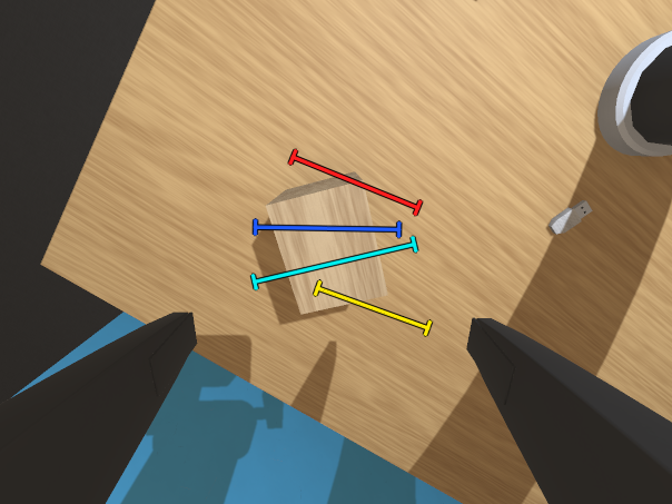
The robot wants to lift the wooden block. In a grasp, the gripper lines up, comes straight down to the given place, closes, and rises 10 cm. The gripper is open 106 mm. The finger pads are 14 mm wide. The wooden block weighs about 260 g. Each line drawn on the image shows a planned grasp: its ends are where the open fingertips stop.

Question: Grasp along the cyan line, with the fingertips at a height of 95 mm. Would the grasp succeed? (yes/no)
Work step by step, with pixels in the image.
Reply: Open fingertips: [254, 281] and [414, 244]
Way in: clear.
Between the pads: nothing. They close 10 mm short of it.
Answer: no
